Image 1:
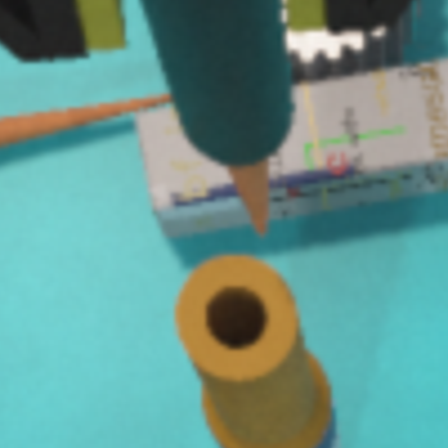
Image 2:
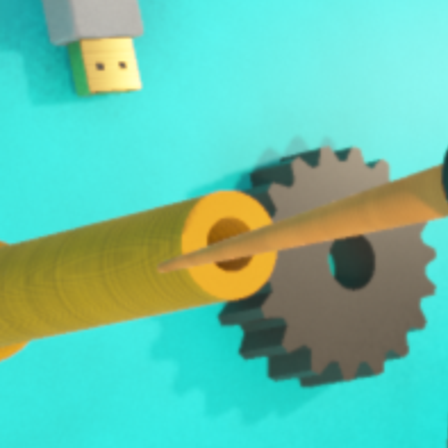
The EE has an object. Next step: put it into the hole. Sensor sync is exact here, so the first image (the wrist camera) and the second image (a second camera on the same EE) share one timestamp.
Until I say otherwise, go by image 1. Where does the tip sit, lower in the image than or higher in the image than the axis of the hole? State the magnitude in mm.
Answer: Higher, 9 mm
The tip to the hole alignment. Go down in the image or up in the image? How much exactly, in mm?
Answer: Down, 9 mm
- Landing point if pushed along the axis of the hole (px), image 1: (262, 229)
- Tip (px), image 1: (262, 229)
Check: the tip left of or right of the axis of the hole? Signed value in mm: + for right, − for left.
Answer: 3
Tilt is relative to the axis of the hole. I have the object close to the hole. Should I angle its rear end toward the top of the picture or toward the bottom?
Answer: Top
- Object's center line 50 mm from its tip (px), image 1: (232, 91)
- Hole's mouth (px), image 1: (236, 317)
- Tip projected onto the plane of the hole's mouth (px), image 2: (160, 267)
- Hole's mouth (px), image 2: (231, 244)
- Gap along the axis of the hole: 0 mm
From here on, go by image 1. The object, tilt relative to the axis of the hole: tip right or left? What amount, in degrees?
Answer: Left, 1°
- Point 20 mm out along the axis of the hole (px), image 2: (351, 216)
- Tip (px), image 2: (161, 267)
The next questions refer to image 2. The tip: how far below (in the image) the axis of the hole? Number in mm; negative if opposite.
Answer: 1
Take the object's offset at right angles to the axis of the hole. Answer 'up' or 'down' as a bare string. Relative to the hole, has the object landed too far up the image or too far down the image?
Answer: down
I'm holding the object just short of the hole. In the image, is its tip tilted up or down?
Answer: Down
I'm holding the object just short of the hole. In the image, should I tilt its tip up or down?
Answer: Up
